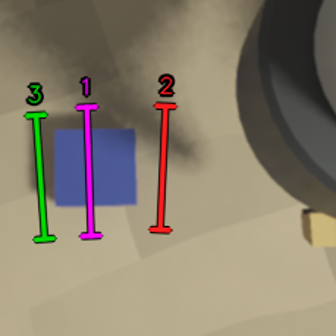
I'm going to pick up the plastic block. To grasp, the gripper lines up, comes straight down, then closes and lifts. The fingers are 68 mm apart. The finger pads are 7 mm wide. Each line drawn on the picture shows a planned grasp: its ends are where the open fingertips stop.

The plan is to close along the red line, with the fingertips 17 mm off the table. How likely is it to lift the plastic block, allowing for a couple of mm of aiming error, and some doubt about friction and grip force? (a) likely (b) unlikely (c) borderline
b
